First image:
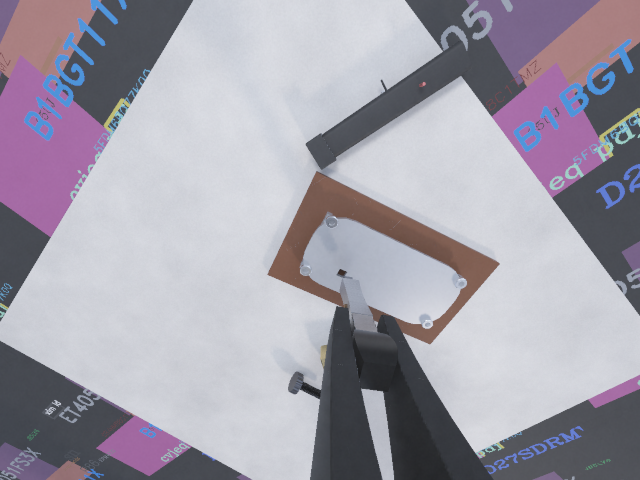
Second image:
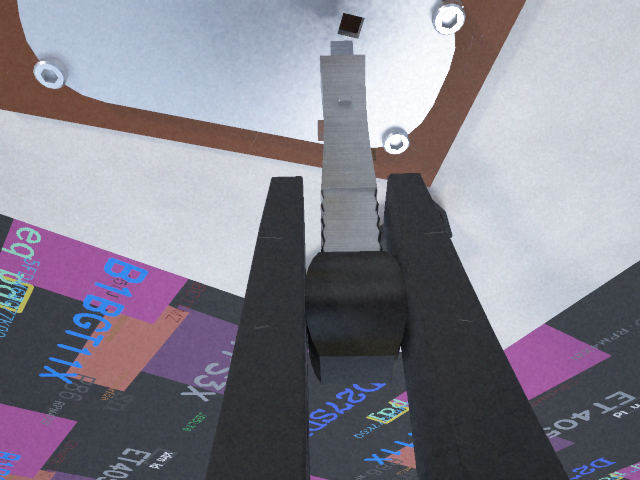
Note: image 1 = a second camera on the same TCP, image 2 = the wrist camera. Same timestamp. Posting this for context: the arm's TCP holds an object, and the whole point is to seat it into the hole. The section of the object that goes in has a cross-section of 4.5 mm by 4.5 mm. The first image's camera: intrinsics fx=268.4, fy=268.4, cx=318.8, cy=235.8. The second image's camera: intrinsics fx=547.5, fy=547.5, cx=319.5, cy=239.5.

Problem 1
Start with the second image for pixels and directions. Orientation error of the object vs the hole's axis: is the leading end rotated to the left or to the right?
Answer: Right
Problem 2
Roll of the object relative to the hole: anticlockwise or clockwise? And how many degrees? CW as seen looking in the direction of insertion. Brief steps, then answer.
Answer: Across its leading end, its midline runs from [330, 50] to [352, 49]
Matched to the hole, that would run from [331, 47] to [351, 52]
So it's rolled about 16° anticlockwise
Final answer: 16° anticlockwise
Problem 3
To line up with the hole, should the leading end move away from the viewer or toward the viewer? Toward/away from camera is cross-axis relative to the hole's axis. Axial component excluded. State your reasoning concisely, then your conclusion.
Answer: The second image: leading end at [341, 49], hole at [350, 26]
The first image: leading end at [347, 280], hole at [341, 273]
Let g be the gap along the axis, d the offset away from the second image's camera, and s the offset to the right in the second image
s ≈ -2.7 mm
In the second image it looks 4.2 mm out along the axis: 0.42 g + 0.91 d + 0.02 s = 4.2
In the first image it looks 3.8 mm out along the axis: 0.51 g - 0.85 d - 0.11 s = 3.8
Solving: g = 8.3 mm, d = 0.9 mm
Final answer: Toward
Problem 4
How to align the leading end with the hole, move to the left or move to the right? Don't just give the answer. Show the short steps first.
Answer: Leading end at [341, 49], hole at [350, 26]
Gap along the axis ≈ 8.2 mm
Pushed straight in, it lands at [339, 32]
Its miss has a component of 12.5 px to the left
Scale that way ≈ 4.61 px/mm
Offset = 12.5 / 4.61 = 2.7 mm
Final answer: Right
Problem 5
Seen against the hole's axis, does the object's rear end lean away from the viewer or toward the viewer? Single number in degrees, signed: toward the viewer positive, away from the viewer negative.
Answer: -8
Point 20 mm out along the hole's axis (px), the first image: [343, 293]
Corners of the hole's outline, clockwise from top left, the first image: [340, 268], [347, 271], [343, 278], [336, 275]
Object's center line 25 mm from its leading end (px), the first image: [354, 302]
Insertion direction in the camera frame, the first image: [0.04, -0.38, 0.92]
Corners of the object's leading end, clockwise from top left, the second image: [330, 40], [352, 40], [352, 58], [330, 59]
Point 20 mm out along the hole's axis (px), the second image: [358, 72]
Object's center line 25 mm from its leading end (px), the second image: [345, 133]
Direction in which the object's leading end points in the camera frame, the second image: [-0.01, -0.81, 0.58]
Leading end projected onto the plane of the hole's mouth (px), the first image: [346, 272]
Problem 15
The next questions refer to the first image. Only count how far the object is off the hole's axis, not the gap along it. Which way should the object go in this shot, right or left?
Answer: It should go left.
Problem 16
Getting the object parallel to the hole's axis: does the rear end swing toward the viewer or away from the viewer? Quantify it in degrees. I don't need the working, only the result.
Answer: 8° away
